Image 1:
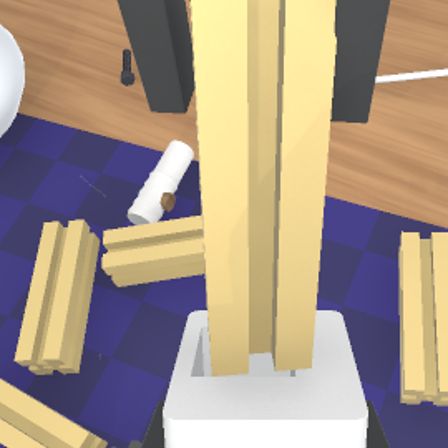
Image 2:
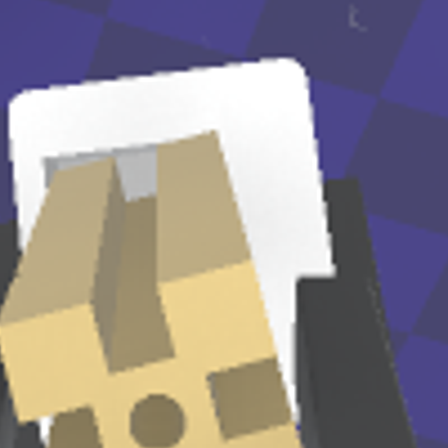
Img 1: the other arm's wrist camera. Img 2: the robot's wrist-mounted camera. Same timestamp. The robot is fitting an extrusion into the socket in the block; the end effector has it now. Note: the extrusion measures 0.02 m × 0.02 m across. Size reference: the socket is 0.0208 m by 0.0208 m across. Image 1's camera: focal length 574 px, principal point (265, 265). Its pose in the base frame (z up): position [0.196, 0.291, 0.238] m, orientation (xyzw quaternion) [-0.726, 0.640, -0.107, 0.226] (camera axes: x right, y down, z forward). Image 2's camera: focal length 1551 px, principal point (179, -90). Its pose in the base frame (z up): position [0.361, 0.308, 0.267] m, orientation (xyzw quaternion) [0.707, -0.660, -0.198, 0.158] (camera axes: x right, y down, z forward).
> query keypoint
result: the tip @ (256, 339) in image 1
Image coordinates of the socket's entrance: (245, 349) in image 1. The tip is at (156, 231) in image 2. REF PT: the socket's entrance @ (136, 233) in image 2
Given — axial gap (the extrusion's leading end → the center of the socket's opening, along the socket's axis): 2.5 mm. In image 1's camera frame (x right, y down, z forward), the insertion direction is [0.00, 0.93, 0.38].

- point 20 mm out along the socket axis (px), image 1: (243, 263)
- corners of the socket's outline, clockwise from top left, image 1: (201, 326), (291, 326), (295, 376), (190, 376)
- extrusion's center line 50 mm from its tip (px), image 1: (257, 109)
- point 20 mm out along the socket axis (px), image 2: (128, 234)
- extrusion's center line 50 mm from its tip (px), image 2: (157, 349)
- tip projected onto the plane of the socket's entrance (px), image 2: (157, 231)
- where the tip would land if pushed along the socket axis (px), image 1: (256, 349)
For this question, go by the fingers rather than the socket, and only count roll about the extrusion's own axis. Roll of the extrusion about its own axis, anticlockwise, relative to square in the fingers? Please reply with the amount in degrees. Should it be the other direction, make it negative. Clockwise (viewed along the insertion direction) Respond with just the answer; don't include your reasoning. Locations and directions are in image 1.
15
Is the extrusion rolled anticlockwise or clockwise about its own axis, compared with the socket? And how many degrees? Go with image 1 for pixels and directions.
anticlockwise, 7°
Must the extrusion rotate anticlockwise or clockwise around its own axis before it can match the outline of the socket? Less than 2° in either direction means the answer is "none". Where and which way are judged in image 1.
clockwise
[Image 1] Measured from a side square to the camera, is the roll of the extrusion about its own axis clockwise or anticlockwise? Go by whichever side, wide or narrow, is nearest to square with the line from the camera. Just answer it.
anticlockwise
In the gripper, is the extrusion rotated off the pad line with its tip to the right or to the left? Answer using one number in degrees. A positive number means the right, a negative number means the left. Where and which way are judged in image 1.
0
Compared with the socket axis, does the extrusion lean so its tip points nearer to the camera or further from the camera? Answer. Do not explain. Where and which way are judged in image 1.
further
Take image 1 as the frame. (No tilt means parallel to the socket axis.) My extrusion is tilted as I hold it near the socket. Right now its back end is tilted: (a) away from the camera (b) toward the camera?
b
